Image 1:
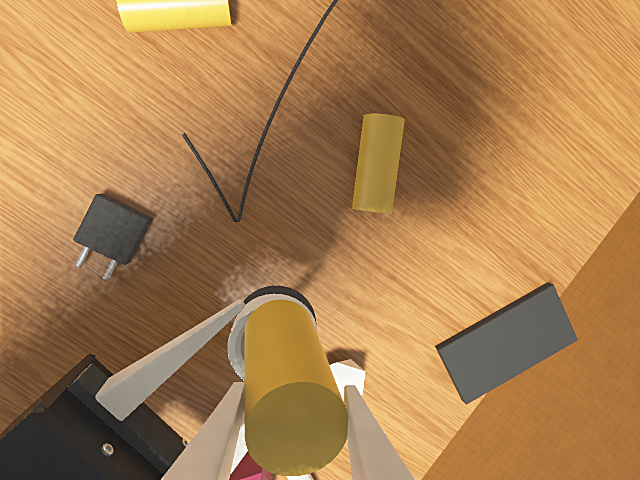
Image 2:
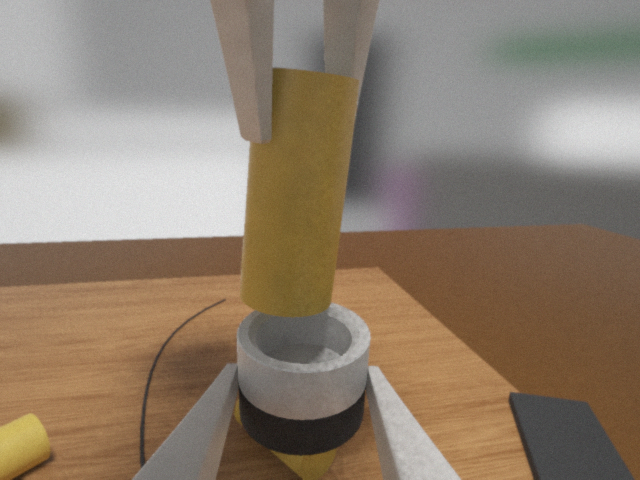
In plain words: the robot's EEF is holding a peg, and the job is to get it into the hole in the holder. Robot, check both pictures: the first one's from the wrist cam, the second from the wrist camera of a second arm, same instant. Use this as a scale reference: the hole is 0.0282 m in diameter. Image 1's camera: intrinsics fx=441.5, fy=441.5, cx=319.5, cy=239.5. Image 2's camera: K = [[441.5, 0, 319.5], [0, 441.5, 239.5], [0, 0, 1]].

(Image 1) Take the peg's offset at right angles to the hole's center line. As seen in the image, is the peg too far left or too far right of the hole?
Too far right

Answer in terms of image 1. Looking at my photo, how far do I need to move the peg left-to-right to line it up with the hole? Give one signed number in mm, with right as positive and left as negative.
-1.7 mm

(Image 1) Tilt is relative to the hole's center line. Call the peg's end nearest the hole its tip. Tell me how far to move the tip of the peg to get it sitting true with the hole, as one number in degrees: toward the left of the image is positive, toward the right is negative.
-6°

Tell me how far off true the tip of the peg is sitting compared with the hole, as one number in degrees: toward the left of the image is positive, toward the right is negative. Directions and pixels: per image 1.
6°

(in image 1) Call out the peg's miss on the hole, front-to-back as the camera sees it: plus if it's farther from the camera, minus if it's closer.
-10.2 mm

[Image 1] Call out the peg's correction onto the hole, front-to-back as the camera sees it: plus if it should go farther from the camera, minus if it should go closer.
+10.2 mm

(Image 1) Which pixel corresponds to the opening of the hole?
(273, 349)

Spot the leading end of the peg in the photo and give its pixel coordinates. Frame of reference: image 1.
(279, 332)

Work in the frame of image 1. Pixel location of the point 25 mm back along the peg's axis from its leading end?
(284, 361)

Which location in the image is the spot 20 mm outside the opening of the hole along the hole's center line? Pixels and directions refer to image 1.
(271, 372)

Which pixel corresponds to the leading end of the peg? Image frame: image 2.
(285, 296)

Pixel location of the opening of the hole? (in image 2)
(304, 329)

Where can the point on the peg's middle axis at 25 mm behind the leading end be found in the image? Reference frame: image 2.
(293, 216)

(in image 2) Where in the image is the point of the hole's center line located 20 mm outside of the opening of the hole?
(305, 266)

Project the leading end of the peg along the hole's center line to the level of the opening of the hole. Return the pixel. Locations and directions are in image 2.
(285, 314)

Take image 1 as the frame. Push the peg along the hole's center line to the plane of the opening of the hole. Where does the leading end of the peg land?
(279, 326)
